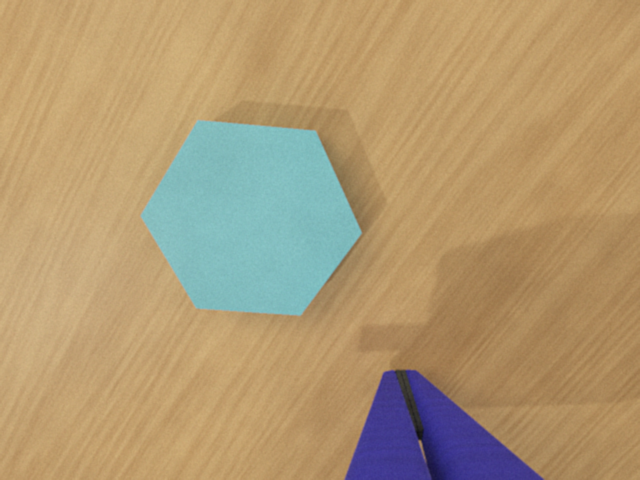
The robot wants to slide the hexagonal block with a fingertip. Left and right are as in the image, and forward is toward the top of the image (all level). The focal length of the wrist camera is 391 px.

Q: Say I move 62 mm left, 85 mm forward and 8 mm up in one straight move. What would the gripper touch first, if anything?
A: The hexagonal block
